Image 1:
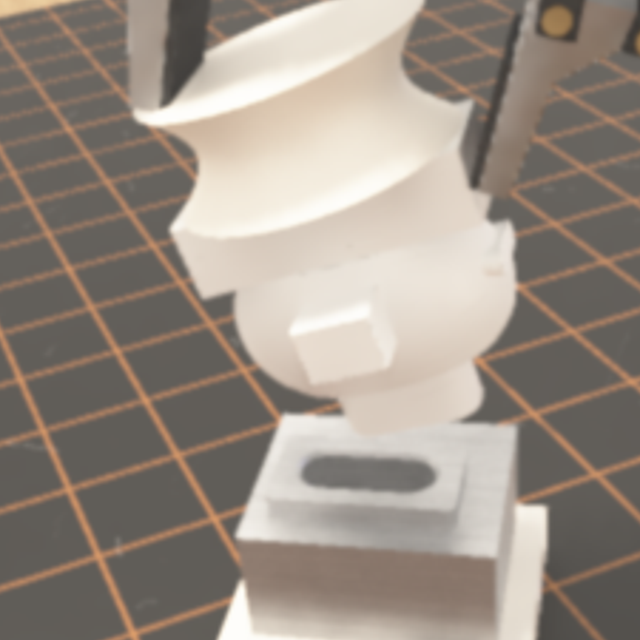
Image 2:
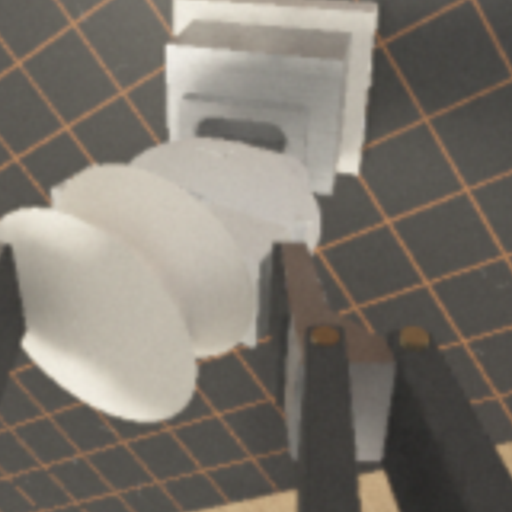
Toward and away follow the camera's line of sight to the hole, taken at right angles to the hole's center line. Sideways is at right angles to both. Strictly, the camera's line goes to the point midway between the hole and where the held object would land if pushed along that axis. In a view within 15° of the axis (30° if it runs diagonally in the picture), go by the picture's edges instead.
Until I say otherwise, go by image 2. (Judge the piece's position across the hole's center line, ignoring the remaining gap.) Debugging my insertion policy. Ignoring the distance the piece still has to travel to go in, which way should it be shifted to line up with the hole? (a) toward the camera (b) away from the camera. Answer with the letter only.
b
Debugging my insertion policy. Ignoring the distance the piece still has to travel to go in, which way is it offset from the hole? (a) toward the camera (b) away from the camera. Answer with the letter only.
a
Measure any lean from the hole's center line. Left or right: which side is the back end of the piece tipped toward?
Left
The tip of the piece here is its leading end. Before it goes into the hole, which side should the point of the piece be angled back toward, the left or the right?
It should be angled back toward the left.
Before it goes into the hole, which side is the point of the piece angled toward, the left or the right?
It's angled toward the right.
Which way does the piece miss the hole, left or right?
right
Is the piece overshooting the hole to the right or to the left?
right
